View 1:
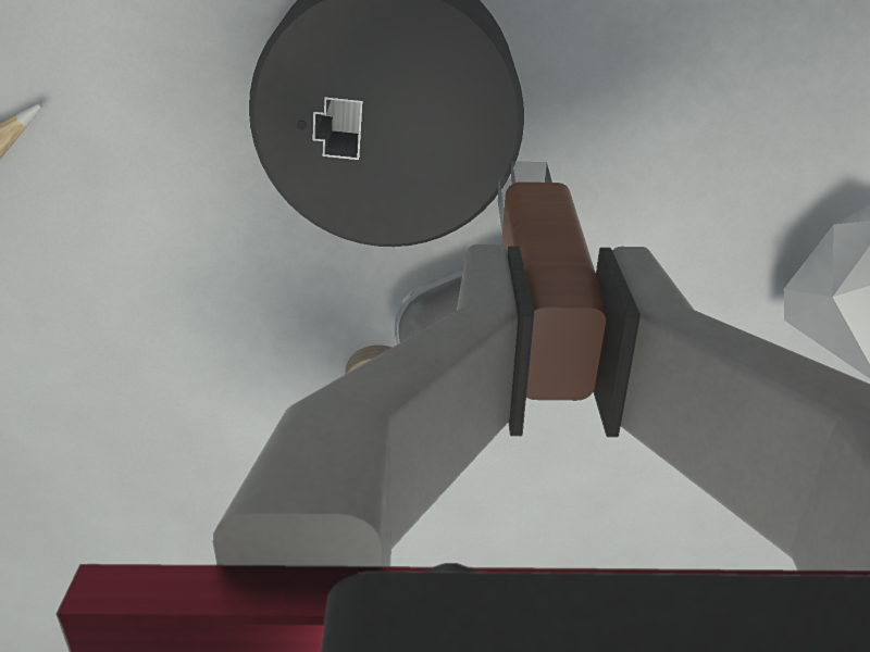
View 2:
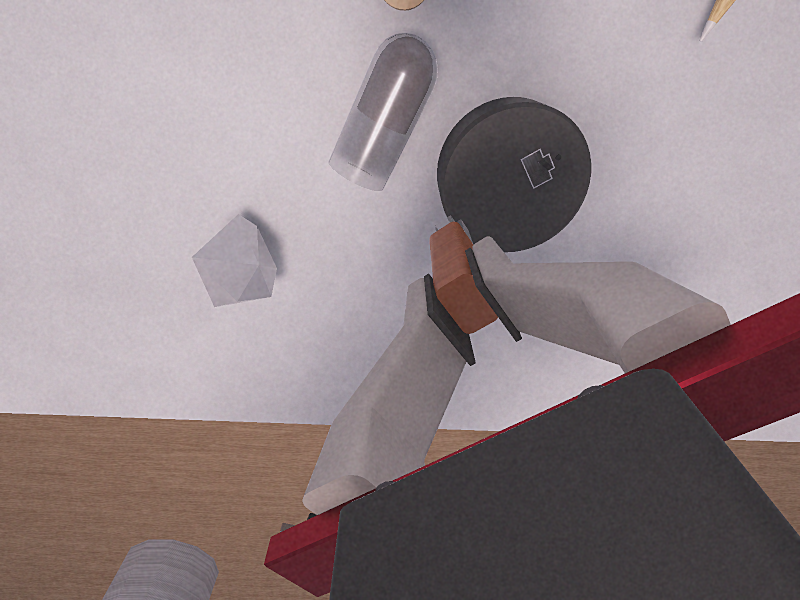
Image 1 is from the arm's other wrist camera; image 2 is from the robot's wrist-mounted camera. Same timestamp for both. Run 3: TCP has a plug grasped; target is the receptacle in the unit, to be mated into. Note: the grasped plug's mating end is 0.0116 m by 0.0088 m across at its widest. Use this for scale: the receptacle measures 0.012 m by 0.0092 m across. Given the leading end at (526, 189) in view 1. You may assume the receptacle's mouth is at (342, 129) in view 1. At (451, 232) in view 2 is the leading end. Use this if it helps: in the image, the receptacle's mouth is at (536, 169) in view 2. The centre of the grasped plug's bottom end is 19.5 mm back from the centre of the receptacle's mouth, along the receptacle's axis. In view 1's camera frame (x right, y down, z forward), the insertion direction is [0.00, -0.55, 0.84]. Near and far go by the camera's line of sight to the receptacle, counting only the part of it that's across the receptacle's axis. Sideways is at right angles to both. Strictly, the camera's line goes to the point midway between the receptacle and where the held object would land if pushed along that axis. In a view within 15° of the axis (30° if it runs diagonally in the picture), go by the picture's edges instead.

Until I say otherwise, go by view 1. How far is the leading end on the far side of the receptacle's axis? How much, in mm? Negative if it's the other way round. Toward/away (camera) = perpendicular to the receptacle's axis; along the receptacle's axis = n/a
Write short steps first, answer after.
View 1: leading end at (526, 189), receptacle at (342, 129)
View 2: leading end at (451, 232), receptacle at (536, 169)
Let g be the gap along the axis, d the offset away from view 1's camera, and s the offset to the right in view 1
s ≈ 37.4 mm
In view 1 it looks 0.1 mm out along the axis: 0.34 g + 0.89 d - 0.29 s = 0.1
In view 2 it looks -6.8 mm out along the axis: 0.36 g - 0.9 d - 0.25 s = -6.8
Solving: g = 19.4 mm, d = 4.9 mm
So: 4.9
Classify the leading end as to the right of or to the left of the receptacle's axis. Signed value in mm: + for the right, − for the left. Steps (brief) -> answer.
Leading end at (526, 189), receptacle at (342, 129)
Gap along the axis ≈ 19.5 mm
Pushed straight in, it lands at (517, 152)
Its miss has a component of 175.7 px to the right
Scale that way ≈ 4.7 px/mm
Offset = 175.7 / 4.7 = 37.4 mm
So: 37.4
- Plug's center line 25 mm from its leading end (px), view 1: (540, 253)
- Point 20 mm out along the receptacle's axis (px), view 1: (332, 164)
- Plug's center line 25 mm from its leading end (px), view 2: (457, 260)
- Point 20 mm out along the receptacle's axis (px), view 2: (552, 183)
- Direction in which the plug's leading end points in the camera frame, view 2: [0.03, -0.48, 0.88]
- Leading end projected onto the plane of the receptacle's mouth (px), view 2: (447, 214)
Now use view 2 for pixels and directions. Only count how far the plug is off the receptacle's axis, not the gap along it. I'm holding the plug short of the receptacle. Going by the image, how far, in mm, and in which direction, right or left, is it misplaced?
37.5 mm, left
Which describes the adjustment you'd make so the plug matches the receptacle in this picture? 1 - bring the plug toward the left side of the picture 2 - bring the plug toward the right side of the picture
2
